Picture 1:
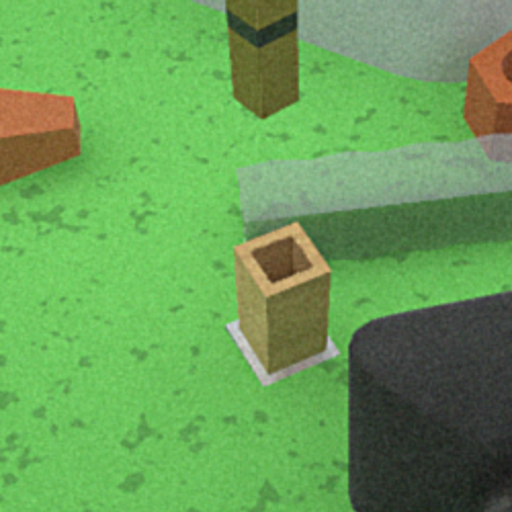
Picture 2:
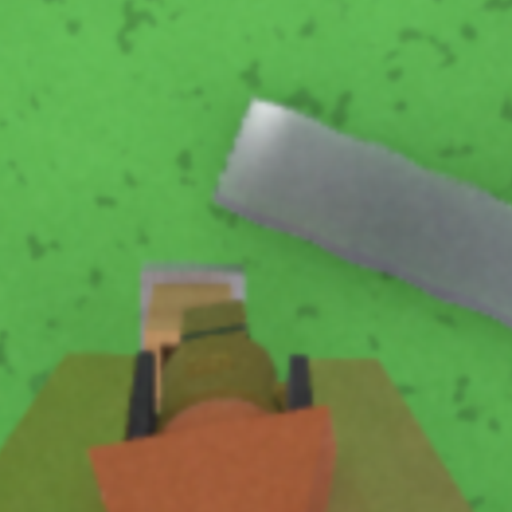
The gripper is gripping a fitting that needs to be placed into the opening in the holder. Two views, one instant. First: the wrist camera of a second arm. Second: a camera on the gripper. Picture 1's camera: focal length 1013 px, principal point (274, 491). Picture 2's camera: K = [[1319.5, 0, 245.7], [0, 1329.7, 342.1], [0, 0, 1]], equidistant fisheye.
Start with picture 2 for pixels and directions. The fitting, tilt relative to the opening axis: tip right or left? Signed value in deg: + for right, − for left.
-1

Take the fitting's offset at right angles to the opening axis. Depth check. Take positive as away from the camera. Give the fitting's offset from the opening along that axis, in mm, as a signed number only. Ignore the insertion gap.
-12.7

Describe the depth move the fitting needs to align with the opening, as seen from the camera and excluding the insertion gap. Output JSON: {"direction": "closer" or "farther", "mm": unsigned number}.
{"direction": "farther", "mm": 12.7}

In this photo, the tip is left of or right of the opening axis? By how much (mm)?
3.4 mm right

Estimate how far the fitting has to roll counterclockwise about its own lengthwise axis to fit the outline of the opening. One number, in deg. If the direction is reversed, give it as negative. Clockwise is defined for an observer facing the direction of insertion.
-12

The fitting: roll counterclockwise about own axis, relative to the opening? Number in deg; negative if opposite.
12

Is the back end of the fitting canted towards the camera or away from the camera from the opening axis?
towards

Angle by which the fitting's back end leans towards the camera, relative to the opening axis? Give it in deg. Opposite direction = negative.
4

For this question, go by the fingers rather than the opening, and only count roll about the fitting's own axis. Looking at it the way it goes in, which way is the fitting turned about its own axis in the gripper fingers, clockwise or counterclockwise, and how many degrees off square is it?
12° counterclockwise

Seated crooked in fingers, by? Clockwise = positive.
-12°
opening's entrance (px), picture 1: (281, 258)
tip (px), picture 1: (265, 99)
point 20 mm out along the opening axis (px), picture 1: (281, 162)
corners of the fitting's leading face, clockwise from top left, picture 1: (231, 98), (269, 78), (300, 101), (262, 121)
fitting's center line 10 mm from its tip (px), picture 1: (263, 37)
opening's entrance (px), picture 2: (187, 372)
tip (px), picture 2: (217, 333)
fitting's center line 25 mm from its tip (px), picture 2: (219, 400)
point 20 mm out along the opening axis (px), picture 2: (182, 433)
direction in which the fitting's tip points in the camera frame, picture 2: [-0.03, -0.27, 0.96]
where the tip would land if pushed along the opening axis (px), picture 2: (219, 281)
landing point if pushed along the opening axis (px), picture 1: (268, 198)

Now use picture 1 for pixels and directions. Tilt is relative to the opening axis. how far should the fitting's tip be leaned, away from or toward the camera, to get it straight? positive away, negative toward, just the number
+4°

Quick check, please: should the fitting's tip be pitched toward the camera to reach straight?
No

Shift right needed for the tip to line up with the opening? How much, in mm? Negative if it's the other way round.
2.1

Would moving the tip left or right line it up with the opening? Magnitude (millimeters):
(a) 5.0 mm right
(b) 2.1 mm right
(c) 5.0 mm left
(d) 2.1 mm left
b
